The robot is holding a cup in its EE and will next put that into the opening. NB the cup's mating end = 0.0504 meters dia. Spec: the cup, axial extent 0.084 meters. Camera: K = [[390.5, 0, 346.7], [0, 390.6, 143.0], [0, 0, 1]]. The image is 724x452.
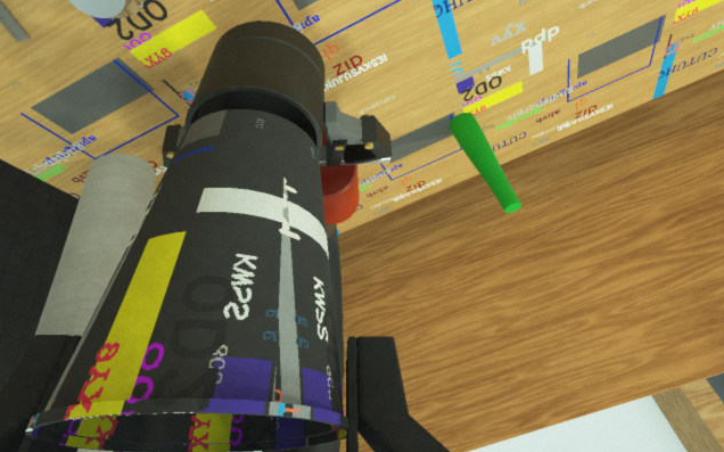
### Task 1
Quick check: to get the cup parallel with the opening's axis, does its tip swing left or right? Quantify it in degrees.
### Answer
right, 1°
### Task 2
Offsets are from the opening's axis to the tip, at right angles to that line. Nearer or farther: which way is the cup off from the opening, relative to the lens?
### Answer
Nearer
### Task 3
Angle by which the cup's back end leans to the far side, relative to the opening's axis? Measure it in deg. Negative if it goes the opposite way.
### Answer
1
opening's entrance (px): (254, 140)
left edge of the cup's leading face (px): (181, 146)
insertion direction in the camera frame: [-0.01, -0.72, 0.70]
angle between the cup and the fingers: 3°
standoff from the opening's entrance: 22.8 mm
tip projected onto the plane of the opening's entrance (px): (260, 117)
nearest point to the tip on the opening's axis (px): (246, 180)
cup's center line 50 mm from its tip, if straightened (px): (224, 288)
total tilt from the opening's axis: 2°
